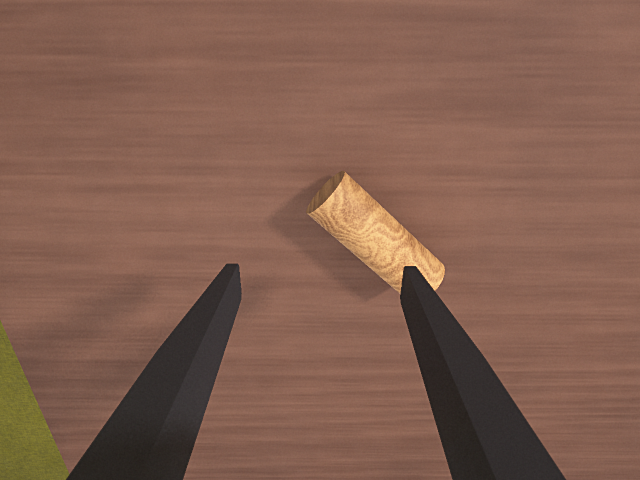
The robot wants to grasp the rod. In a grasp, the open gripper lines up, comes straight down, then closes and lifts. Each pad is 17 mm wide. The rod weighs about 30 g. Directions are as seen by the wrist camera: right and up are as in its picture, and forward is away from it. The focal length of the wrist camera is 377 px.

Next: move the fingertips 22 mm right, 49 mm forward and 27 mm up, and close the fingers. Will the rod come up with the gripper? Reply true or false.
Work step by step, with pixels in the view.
Open fingertips: (300, 220) and (423, 221)
Their height above the table: 10 mm
Way in: clear.
The fingers overlap it by 19 mm from their tips.
Width at the pads: 51 mm
Once gripped, the pads press on it head-on.
Weight: about 30 g
Center of mass: (377, 239), 13 mm horizontally from the middle of where it's gripped
The pads can hold that.
Answer: true

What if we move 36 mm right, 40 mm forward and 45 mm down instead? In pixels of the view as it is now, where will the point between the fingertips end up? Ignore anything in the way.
(389, 358)

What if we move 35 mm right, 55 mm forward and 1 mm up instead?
(383, 268)

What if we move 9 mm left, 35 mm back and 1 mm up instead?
(292, 288)

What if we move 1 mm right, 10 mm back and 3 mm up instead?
(324, 275)
